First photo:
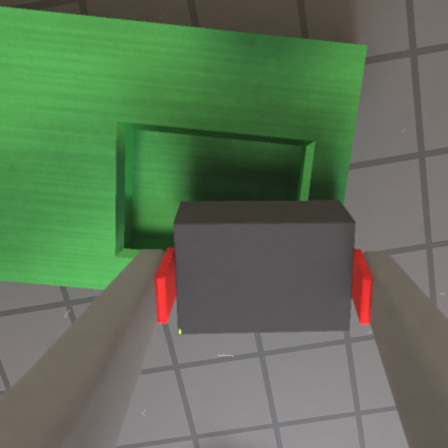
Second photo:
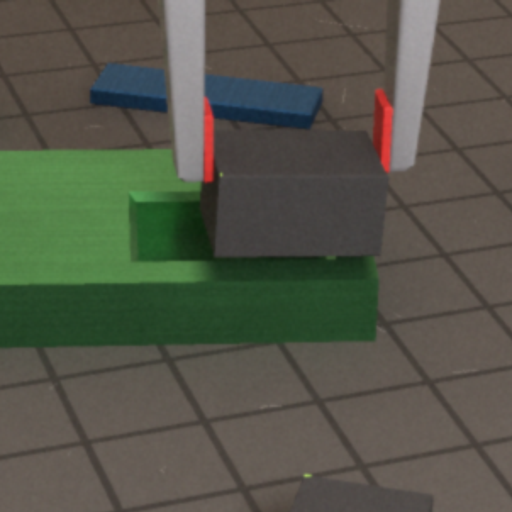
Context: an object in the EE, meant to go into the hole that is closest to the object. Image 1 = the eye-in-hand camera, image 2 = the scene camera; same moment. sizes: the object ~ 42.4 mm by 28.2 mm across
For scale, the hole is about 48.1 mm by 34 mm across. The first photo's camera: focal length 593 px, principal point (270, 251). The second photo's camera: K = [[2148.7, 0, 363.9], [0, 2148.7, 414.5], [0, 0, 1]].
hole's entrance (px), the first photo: (211, 200)
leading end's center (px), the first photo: (260, 250)
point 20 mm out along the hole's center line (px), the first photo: (204, 223)
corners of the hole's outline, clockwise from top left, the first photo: (124, 129), (306, 147), (292, 266), (122, 250)
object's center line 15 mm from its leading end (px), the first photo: (263, 269)
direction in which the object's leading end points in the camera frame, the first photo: [-0.06, -0.31, 0.95]
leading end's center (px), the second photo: (288, 231)
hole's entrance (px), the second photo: (229, 224)
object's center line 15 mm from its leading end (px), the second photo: (293, 178)
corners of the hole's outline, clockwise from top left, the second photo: (135, 195), (315, 193), (327, 255), (138, 258)
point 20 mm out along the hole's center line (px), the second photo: (230, 155)
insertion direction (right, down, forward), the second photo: [-0.04, 0.83, 0.55]
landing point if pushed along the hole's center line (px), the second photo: (288, 245)
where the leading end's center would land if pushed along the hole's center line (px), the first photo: (260, 245)
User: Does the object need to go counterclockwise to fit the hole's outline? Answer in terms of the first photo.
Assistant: No
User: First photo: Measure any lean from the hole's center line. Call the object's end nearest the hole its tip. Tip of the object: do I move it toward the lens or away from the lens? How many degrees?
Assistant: Toward the lens, 3°
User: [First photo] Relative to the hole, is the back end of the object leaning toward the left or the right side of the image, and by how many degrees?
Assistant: Toward the right side, 3 degrees
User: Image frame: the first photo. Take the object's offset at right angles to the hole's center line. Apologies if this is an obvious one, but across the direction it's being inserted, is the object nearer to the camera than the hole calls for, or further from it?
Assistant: further
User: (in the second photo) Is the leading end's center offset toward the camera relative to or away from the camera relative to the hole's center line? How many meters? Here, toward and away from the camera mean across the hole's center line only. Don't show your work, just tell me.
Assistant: 0.0106 m toward
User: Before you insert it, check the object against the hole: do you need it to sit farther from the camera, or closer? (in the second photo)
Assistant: Farther
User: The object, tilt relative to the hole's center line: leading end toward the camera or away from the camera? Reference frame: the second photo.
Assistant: toward
